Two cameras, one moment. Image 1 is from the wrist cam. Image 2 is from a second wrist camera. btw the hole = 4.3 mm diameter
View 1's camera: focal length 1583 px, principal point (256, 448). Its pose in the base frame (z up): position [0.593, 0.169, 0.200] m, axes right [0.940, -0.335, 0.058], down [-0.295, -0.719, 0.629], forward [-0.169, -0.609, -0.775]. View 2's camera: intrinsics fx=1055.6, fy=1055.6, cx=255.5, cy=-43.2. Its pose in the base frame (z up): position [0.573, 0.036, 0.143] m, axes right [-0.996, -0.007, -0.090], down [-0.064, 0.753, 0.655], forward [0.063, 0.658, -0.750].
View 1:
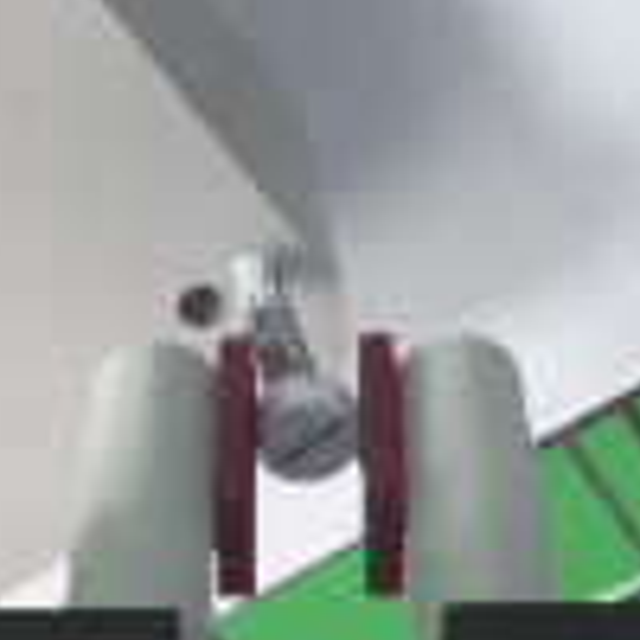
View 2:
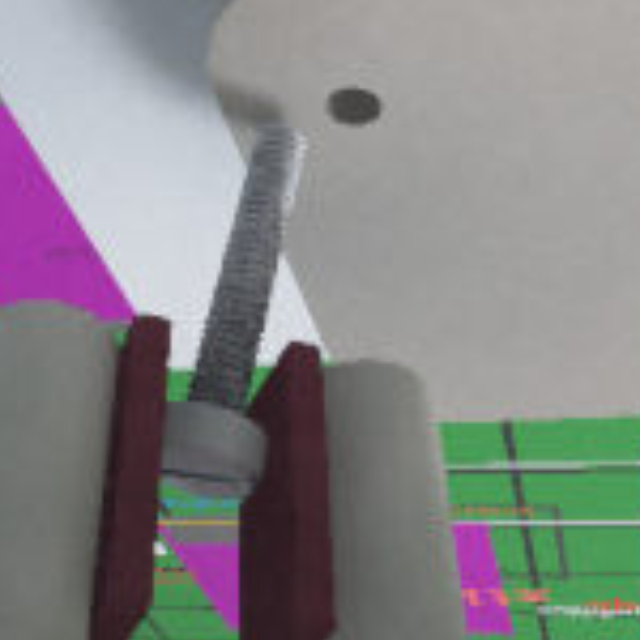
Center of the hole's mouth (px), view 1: (202, 307)
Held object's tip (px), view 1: (253, 273)
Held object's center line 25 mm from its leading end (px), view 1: (310, 438)
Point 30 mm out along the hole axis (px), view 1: (216, 549)
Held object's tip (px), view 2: (281, 138)
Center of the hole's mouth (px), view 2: (353, 107)
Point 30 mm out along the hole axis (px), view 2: (342, 522)
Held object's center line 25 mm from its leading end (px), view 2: (199, 468)
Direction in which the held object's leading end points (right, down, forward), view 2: [0.22, -0.68, 0.70]
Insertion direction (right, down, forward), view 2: [0.09, -0.65, 0.75]
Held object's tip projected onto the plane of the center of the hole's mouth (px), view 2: (282, 123)
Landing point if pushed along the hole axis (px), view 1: (252, 263)

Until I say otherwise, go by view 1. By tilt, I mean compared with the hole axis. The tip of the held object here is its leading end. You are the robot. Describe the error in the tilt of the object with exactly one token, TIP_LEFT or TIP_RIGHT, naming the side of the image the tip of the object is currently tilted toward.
TIP_LEFT

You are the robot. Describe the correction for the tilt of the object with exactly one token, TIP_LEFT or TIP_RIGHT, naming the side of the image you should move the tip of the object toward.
TIP_RIGHT

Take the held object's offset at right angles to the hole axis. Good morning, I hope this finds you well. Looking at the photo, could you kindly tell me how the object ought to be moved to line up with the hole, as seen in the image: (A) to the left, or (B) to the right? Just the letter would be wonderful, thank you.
A

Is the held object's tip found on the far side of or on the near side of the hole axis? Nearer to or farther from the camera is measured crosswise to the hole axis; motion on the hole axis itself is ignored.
Near side

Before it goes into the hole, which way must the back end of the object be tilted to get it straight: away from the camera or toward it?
The back end must be tilted 5° away from the camera.

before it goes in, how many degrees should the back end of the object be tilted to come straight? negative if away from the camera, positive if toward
-5°

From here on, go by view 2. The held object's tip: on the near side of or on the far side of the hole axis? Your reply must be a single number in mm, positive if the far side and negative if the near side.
2.5

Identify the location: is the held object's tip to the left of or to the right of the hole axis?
Left

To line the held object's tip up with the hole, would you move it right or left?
Right
